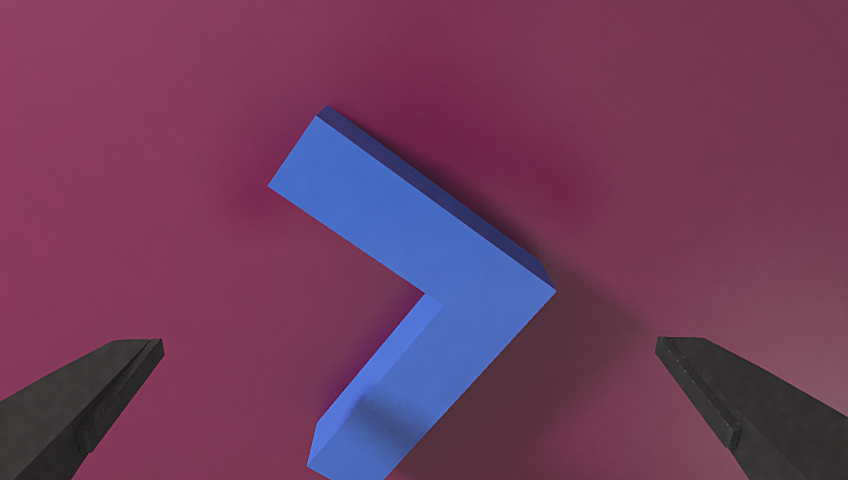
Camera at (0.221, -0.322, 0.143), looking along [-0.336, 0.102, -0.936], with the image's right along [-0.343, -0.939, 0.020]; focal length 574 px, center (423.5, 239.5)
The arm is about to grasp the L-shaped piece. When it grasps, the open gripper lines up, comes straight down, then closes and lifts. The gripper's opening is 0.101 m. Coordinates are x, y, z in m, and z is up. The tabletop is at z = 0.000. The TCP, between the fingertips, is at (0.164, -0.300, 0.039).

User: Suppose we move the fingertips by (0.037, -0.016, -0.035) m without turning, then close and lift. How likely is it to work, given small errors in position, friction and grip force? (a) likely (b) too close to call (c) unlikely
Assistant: c

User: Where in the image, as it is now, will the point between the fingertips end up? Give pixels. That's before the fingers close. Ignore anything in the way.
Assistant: (421, 118)

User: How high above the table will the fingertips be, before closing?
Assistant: 0.005 m

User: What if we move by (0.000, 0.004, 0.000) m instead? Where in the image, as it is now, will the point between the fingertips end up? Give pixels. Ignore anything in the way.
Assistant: (393, 351)
